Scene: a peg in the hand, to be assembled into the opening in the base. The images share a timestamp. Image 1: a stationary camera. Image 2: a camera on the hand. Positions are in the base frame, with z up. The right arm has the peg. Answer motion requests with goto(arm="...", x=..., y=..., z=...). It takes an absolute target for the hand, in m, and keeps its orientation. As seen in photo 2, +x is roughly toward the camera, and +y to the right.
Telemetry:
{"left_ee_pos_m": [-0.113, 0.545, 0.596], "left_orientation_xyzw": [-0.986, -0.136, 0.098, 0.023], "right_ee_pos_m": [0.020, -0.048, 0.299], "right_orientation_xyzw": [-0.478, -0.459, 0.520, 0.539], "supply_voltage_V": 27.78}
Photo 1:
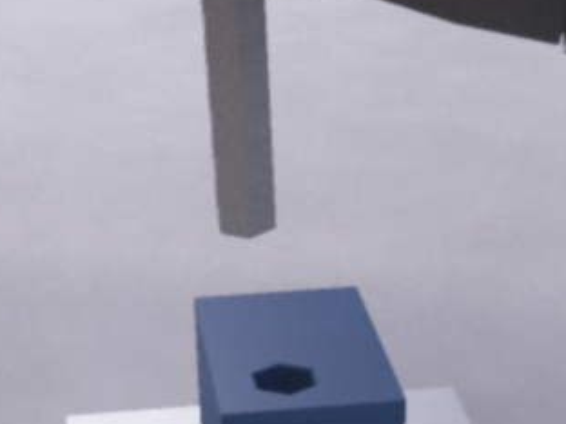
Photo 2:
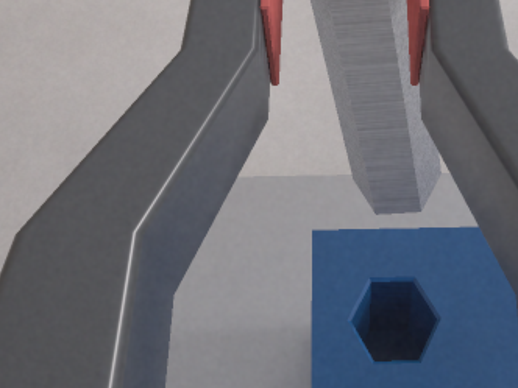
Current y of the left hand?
0.545 m

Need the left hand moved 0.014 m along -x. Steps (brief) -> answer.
Now at [-0.113, 0.545, 0.596]
Move by [-0.014, 0.000, 0.000]
x: -0.113 - 0.014 = -0.127
y: 0.545 + 0.000 = 0.545
z: 0.596 + 0.000 = 0.596
Final answer: goto(arm="left", x=-0.127, y=0.545, z=0.596)

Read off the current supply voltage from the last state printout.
27.78 V
